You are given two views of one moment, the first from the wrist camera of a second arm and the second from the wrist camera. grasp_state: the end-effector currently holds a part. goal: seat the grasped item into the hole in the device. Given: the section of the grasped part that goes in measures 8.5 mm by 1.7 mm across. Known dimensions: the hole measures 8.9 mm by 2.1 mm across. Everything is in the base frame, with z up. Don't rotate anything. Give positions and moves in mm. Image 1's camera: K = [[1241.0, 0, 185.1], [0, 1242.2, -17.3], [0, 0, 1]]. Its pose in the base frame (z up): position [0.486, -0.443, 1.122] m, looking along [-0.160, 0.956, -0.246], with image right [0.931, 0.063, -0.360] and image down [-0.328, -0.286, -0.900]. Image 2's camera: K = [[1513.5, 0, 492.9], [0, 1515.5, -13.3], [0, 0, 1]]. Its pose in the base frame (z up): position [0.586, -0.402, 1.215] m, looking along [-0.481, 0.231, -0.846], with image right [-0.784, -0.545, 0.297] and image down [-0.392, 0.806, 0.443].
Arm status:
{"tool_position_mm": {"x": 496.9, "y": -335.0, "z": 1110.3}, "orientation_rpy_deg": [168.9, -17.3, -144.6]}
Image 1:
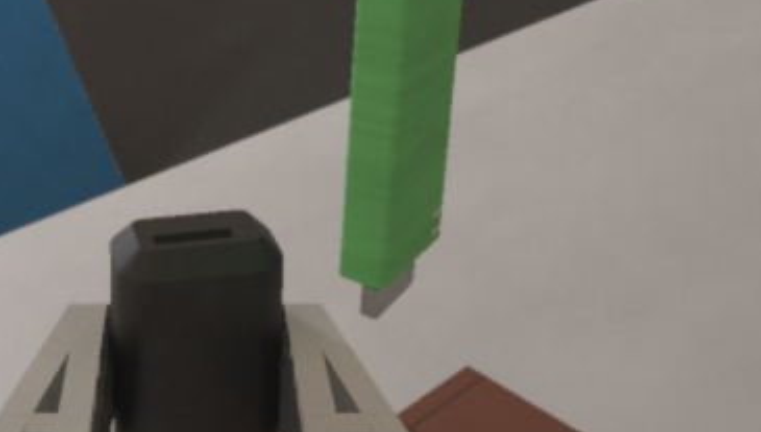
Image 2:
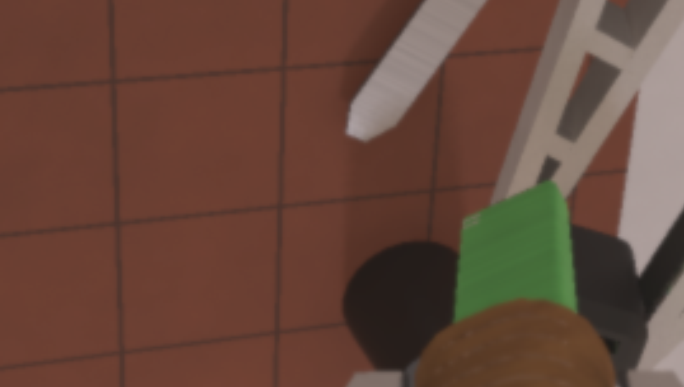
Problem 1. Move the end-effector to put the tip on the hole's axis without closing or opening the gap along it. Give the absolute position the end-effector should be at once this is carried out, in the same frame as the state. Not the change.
{"x": 478.4, "y": -323.1, "z": 1117.5}

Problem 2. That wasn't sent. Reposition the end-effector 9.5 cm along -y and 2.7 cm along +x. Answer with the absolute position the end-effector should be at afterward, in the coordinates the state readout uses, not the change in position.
{"x": 523.9, "y": -430.0, "z": 1110.3}
